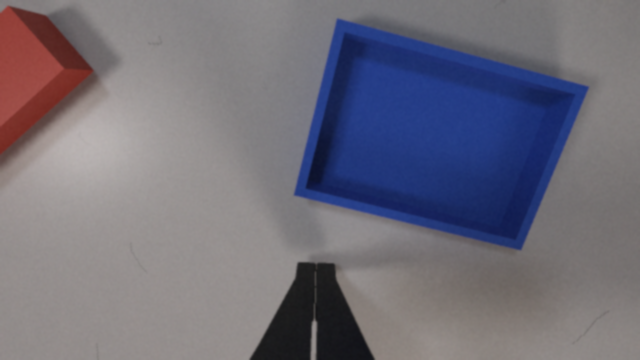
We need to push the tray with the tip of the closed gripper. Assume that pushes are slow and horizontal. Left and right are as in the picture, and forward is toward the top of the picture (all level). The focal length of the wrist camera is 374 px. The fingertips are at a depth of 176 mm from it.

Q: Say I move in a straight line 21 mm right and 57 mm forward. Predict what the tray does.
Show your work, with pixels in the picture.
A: The push goes from [316, 269] to [364, 151].
In the picture, it goes mostly up.
The center of mass is at [427, 138].
The push's line passes left of the center of mass.
Pushing up, left of the center of mass, turns it clockwise.
Answer: It slides, and turns clockwise by about 15° (seen from above).

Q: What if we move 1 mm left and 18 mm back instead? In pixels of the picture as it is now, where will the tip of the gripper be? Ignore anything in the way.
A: [313, 304]

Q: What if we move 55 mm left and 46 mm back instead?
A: [205, 354]
